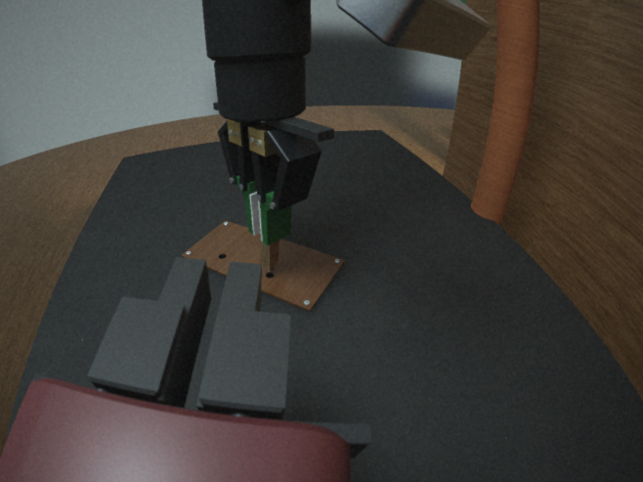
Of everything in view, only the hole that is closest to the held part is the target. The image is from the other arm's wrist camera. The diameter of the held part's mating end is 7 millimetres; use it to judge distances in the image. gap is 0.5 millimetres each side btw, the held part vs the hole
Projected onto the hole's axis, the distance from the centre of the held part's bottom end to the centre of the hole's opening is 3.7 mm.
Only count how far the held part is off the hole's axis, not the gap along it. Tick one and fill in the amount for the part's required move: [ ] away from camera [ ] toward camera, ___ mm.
Toward camera, 4 mm

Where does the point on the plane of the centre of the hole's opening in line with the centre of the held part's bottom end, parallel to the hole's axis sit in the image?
[269, 272]

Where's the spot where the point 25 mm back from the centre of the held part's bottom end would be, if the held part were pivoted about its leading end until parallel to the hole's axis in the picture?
[268, 247]

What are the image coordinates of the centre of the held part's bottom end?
[269, 269]

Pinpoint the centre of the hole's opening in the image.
[270, 275]

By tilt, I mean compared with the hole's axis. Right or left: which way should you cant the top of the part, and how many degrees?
Left, 3.1 degrees

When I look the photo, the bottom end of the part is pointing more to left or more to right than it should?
left

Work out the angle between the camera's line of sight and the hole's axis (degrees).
48.0°

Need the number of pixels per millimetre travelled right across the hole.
1.1

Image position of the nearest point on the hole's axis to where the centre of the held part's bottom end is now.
[269, 272]

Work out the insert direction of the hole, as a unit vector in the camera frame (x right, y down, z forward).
[0.04, 0.77, 0.64]

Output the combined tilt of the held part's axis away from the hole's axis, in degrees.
5.1°
